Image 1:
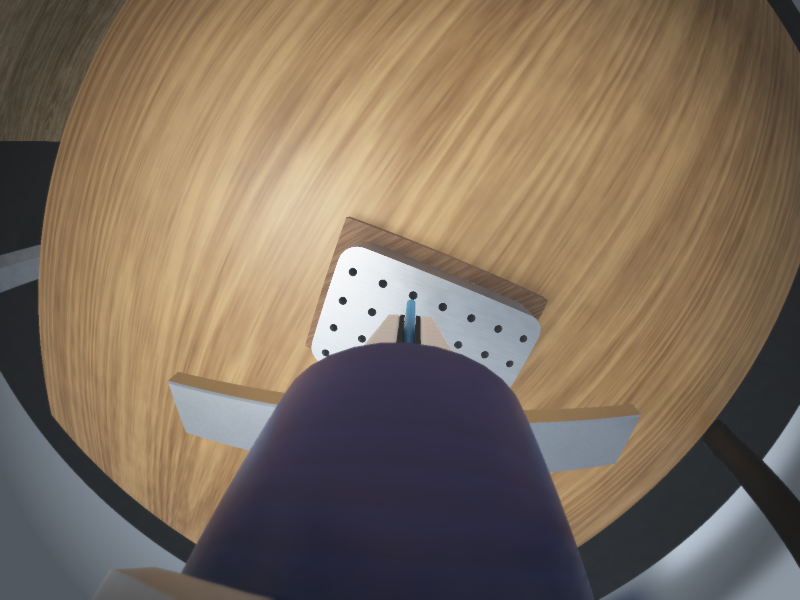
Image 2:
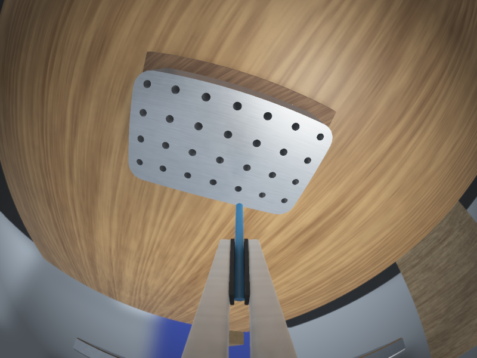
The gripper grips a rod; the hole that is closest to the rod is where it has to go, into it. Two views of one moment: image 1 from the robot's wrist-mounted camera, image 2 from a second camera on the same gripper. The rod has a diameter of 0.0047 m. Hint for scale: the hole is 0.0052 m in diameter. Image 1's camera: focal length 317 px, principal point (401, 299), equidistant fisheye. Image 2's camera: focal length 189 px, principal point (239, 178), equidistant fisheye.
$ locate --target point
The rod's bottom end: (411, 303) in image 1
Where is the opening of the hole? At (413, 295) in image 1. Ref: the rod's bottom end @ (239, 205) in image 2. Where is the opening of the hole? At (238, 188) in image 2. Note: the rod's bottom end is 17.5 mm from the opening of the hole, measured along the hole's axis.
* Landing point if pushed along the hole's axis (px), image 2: (239, 189)
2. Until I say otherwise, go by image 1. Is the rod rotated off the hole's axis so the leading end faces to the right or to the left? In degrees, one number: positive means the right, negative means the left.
0
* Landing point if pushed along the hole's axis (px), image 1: (411, 294)
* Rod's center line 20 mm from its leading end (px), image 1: (410, 317)
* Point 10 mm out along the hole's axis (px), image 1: (412, 300)
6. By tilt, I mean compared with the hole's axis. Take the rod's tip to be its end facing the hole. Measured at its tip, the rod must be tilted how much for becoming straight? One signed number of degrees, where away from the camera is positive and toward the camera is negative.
+2°
